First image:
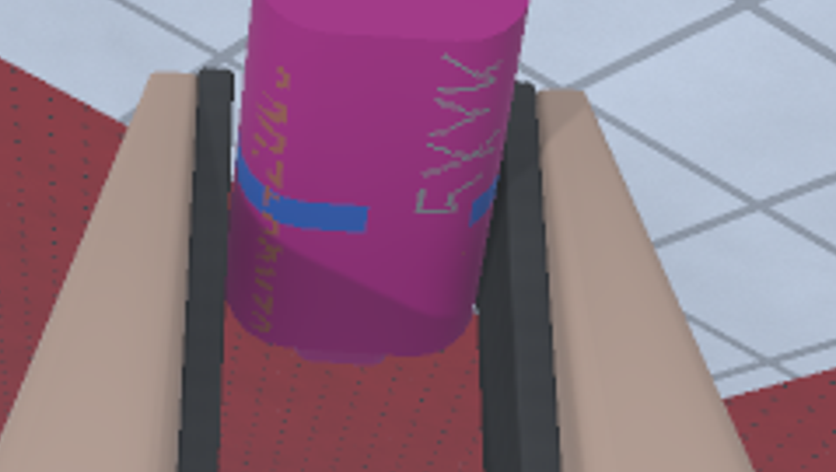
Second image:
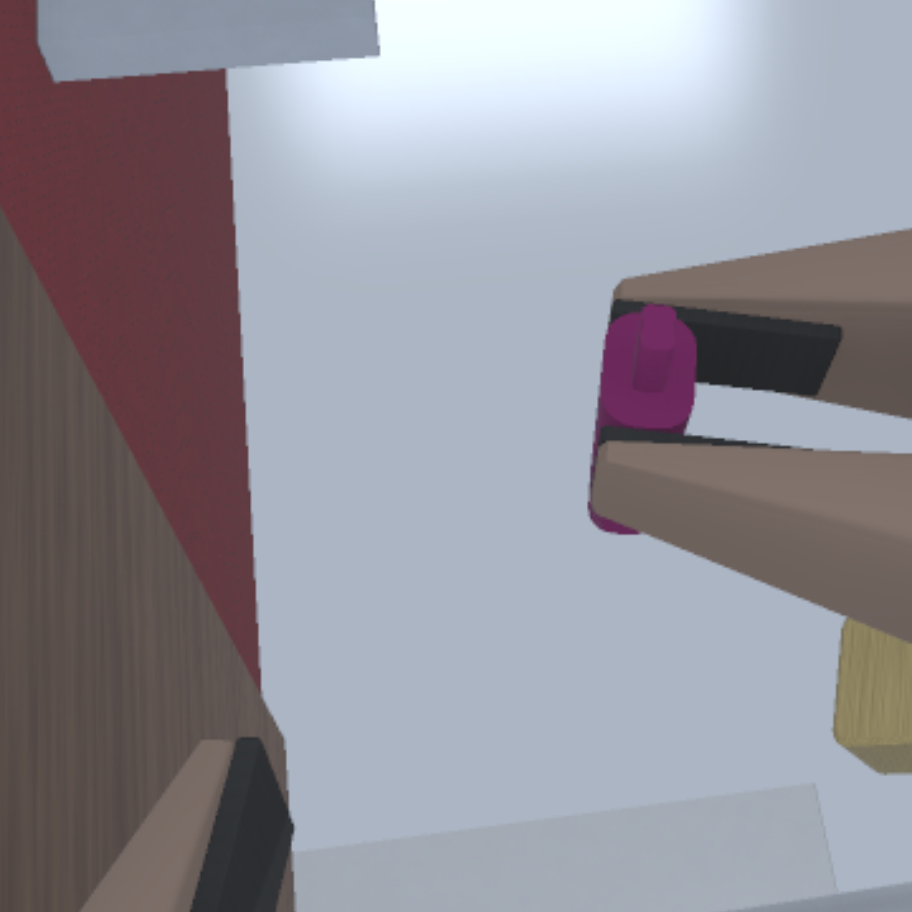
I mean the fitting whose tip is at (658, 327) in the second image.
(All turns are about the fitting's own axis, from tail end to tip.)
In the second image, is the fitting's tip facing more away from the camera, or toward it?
toward

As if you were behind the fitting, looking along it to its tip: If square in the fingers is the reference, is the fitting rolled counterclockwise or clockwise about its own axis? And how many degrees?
clockwise, 1.4°

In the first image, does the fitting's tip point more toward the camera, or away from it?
away
